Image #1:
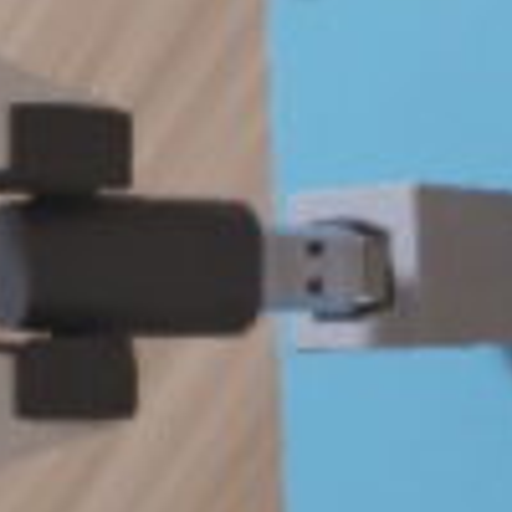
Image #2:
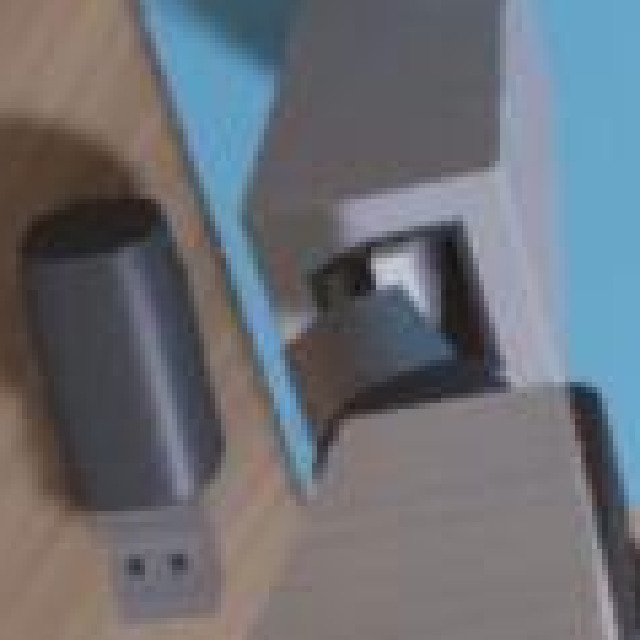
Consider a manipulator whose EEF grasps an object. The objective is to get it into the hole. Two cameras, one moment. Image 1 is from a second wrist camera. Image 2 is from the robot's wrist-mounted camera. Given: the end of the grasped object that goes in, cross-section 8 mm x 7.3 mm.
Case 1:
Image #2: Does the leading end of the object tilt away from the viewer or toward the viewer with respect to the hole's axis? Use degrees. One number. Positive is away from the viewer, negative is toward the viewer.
7
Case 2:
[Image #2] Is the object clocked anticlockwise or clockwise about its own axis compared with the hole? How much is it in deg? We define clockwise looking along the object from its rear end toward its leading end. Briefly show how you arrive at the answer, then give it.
Across its leading end, its midline runs from (291,391) to (415,341)
Matched to the hole, that would run from (292,393) to (415,340)
So it's rolled about 1° clockwise
Answer: 1 degree clockwise
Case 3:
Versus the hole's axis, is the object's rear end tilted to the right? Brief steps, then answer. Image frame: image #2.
Leading end at (354,366)
10 mm back along its center line: (411,455)
If it were straight, that would be at (337,475)
The difference has a component of 70.8 px to the right
At about 20.02 px/mm, that's 70.8 / 20.02 = 3.5 mm
Its rear end leans asin(3.5 / 10) = 20° that way, so its leading end points to the left
Answer: Yes
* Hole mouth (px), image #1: (351,269)
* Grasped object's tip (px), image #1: (344,269)
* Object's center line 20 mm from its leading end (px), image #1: (157,267)
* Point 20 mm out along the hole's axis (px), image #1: (226,267)
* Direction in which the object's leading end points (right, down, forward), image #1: [0.85, -0.02, 0.52]
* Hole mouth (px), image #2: (404,312)
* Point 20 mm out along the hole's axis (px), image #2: (379,531)
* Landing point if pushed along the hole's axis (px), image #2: (361,318)
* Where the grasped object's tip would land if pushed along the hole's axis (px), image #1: (373,270)
